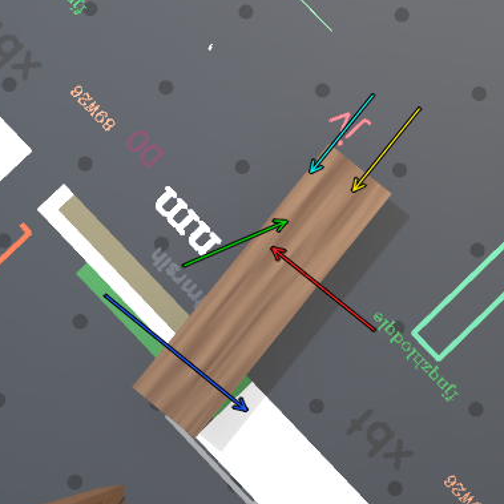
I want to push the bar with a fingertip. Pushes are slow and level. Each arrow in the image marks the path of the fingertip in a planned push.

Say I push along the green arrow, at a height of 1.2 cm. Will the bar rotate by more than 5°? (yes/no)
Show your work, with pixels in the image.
The push goes from (183, 265) to (286, 221).
In the image, it goes mostly right.
The center of mass is at (264, 289).
The push's line passes above the center of mass.
Pushing right, above the center of mass, turns it clockwise.
Answer: yes
